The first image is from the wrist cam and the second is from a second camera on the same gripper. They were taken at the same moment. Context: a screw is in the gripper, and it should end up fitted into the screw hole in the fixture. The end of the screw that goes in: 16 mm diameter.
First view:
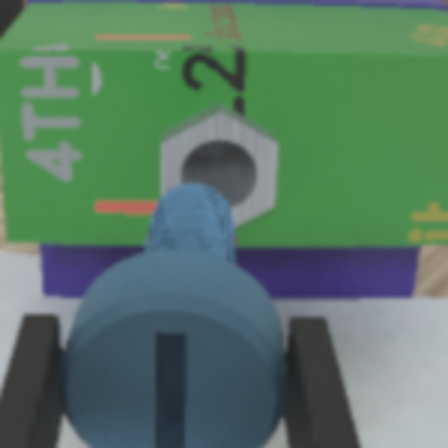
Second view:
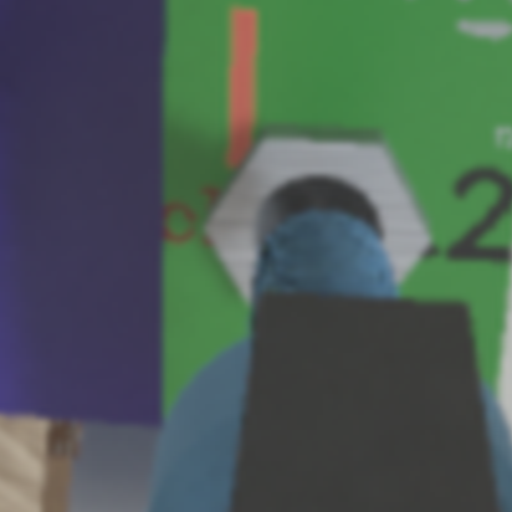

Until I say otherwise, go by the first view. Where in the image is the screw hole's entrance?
[218, 175]

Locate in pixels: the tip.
[192, 220]

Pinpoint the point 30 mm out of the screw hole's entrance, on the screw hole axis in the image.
[225, 238]

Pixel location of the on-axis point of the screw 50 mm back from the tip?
[175, 361]

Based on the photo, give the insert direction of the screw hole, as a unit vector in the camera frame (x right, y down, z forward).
[0.00, -0.36, 0.93]

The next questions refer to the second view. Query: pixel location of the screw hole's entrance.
[317, 234]

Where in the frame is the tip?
[322, 274]

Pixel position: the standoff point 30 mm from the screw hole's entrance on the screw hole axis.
[310, 347]

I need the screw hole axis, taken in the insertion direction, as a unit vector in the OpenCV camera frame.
[0.00, -0.36, 0.93]

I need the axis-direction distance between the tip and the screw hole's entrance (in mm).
23.9 mm

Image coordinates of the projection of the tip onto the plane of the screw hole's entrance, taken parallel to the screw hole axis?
[326, 191]

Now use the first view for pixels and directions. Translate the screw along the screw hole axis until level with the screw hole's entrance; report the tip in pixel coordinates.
[191, 171]

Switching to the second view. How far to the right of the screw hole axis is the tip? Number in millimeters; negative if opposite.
0.8

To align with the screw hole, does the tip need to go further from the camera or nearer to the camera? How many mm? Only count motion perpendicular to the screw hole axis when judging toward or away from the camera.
further, 6.0 mm

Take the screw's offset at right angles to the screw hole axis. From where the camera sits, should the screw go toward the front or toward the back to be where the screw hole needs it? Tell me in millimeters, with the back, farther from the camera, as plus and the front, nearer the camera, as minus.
+6.0 mm
